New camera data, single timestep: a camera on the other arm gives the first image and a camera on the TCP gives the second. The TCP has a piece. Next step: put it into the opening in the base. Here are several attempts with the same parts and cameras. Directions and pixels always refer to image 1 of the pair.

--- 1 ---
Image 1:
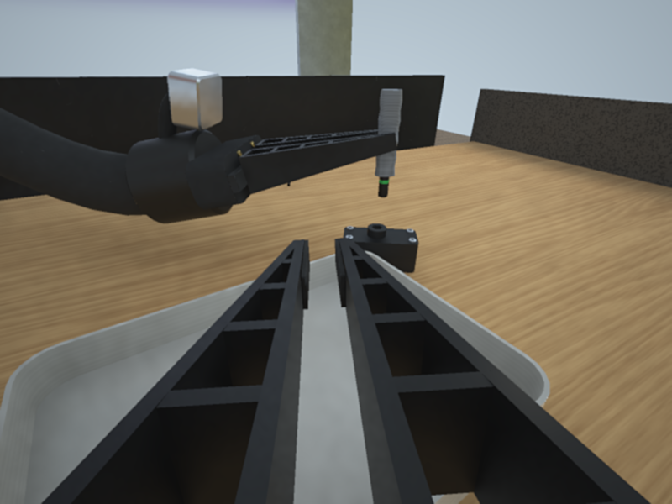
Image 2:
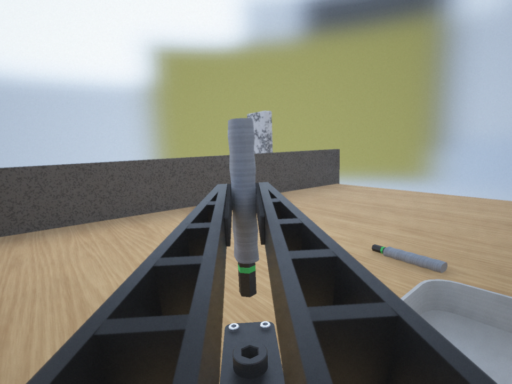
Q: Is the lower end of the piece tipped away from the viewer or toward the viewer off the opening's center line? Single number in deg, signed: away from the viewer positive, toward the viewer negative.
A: 0
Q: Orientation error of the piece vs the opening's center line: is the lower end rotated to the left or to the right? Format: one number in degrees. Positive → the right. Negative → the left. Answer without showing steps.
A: 0
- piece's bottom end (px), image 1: [382, 196]
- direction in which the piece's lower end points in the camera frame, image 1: [-0.01, 0.87, 0.50]

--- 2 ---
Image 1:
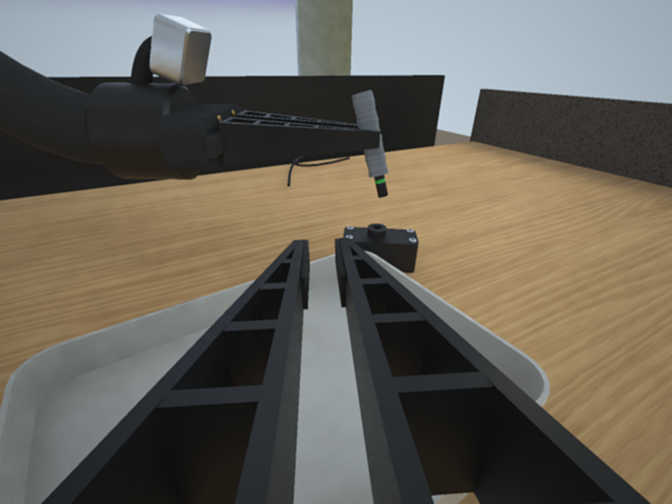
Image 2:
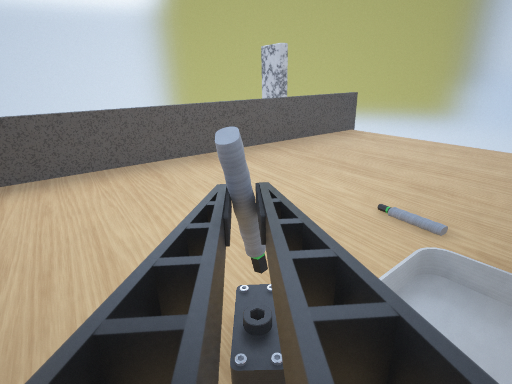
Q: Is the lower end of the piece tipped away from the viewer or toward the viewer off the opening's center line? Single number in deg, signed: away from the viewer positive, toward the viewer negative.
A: -8
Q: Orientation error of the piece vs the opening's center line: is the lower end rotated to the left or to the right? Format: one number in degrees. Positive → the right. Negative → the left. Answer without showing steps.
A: 16
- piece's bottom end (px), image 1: [383, 196]
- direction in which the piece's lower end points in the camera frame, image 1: [0.25, 0.91, 0.33]

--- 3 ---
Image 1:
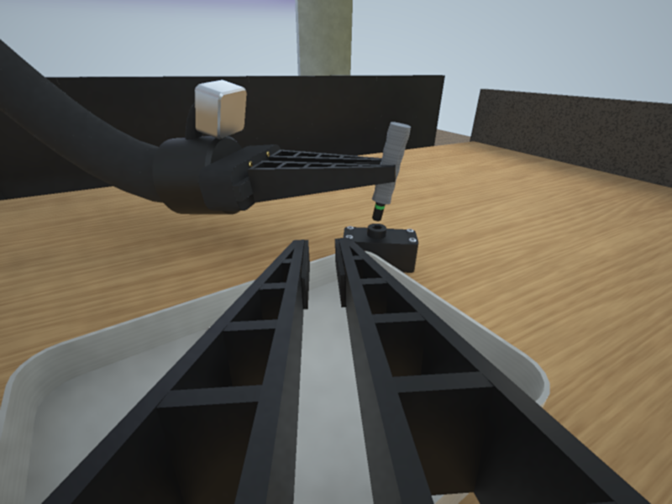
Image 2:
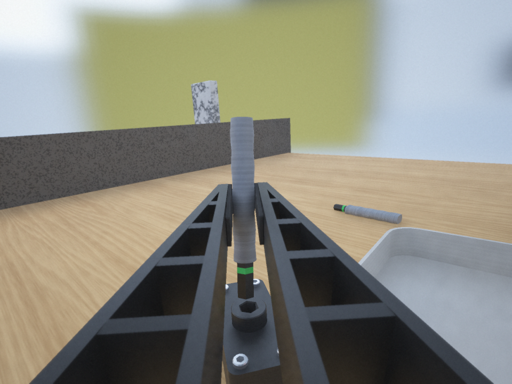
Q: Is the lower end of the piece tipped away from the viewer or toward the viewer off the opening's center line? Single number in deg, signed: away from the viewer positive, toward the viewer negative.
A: 4
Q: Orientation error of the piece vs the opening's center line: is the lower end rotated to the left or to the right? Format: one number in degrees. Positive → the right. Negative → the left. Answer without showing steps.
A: -9
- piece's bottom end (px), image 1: [376, 219]
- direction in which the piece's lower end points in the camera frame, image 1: [-0.15, 0.81, 0.56]

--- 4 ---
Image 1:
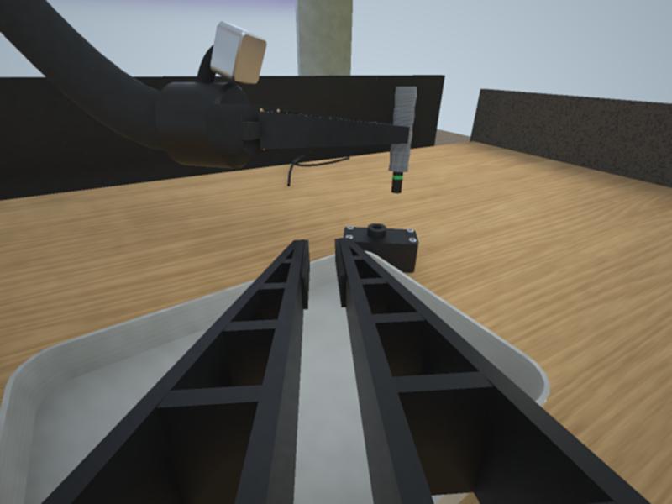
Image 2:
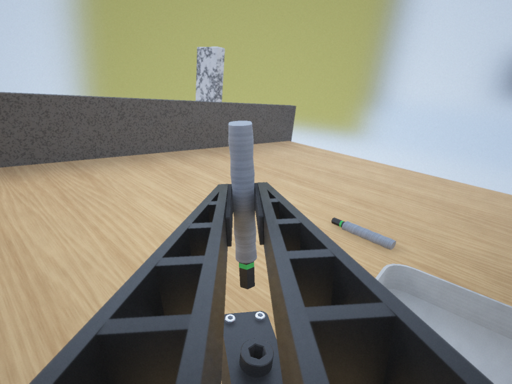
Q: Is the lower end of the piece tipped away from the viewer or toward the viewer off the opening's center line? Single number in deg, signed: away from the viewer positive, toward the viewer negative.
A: -7
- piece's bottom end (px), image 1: [396, 192]
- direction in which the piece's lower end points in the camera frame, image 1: [-0.03, 0.92, 0.38]
